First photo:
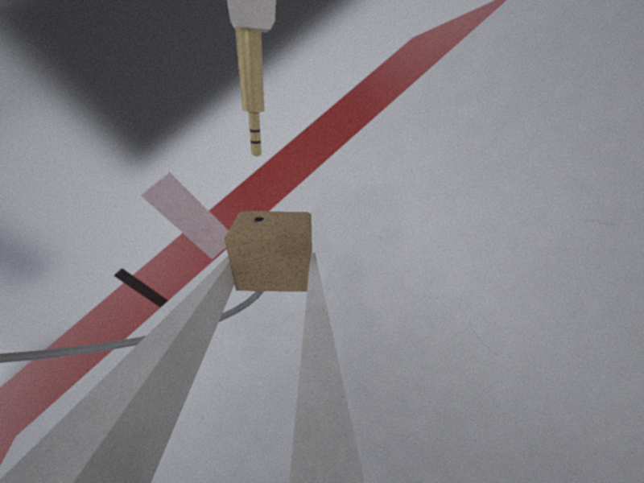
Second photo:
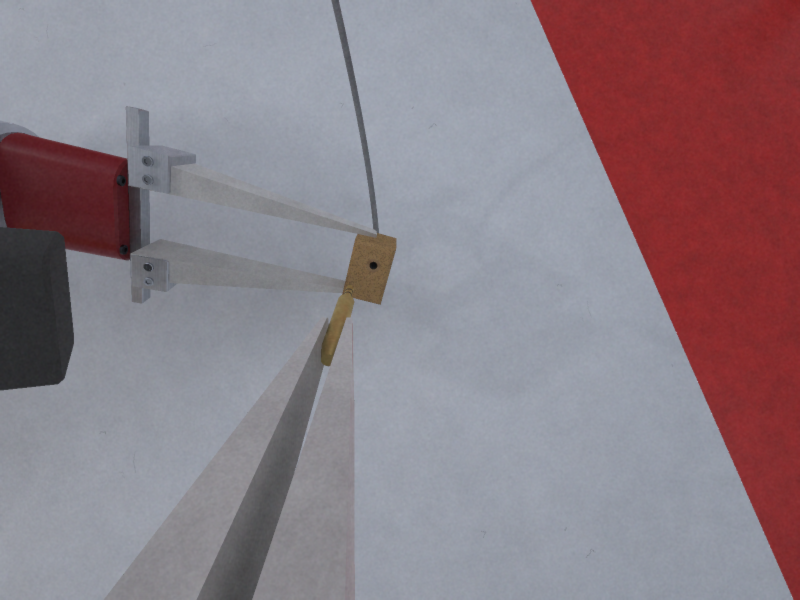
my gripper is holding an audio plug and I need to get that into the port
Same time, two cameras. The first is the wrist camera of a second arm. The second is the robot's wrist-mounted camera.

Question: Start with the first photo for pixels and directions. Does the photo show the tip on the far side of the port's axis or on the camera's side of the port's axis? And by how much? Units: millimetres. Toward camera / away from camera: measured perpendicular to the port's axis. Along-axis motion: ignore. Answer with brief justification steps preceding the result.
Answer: The first photo: tip at (256, 155), port at (259, 219)
The second photo: tip at (350, 288), port at (373, 265)
Let g be the gap along the axis, d the offset away from the first photo's camera, and s the offset to the right in the first photo
s ≈ 2.1 mm
In the first photo it looks 21.7 mm out along the axis: 0.89 g + 0.47 d = 21.7
In the second photo it looks -7.9 mm across the axis (right is positive): 0.97 d + 0.23 s = -7.9
Solving: g = 28.9 mm, d = -8.6 mm
Answer: 8.6 mm to the camera's side
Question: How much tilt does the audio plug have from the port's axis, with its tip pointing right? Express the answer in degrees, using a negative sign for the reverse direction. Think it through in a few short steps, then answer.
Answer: Tip at (256, 155)
30 mm back along its center line: (249, 49)
If it were straight, that would be at (243, 49)
The difference has a component of 6.2 px right
At about 3.6 px/mm, that's 6.2 / 3.6 = 1.7 mm
Its rear end leans asin(1.7 / 30) = 3° that way, so its tip points left
Answer: -3
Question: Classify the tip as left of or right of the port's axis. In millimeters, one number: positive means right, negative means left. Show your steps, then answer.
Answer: Tip at (256, 155), port at (259, 219)
Gap along the axis ≈ 29.1 mm
Pushed straight in, it lands at (265, 228)
Its miss has a component of 5.2 px right
Scale that way ≈ 2.49 px/mm
Offset = 5.2 / 2.49 = 2.1 mm
Answer: 2.1
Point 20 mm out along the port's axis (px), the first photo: (252, 173)
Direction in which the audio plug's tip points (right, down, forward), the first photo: [-0.06, 0.85, 0.53]
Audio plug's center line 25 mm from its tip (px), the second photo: (342, 313)
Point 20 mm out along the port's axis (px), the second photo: (370, 277)
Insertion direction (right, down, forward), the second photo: [0.00, -0.38, 0.93]
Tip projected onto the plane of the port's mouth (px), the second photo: (357, 269)
